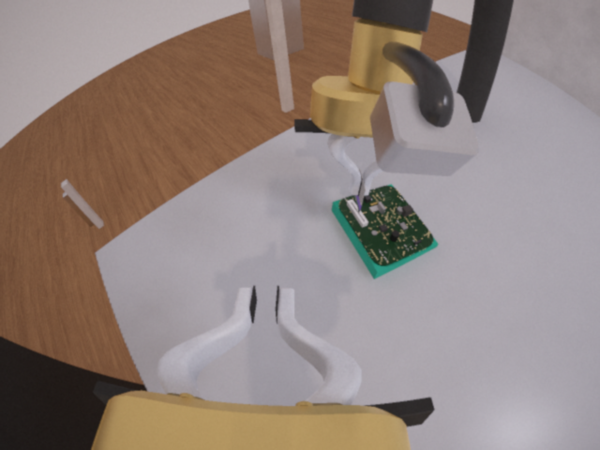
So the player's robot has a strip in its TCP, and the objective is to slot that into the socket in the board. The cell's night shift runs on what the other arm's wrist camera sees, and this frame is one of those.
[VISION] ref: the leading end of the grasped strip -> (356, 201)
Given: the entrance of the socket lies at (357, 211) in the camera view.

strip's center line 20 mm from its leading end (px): (360, 186)
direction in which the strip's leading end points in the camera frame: [-0.03, 0.61, 0.80]
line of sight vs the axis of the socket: 42°
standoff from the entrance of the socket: 17.2 mm
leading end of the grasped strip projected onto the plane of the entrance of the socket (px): (353, 213)

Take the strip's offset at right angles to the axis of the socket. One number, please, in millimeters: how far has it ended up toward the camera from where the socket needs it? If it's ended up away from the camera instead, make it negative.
+3.9 mm

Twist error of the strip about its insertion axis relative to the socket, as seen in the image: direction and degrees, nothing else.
clockwise 21°

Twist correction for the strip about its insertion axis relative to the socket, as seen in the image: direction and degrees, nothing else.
counterclockwise 21°
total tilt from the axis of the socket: 0°
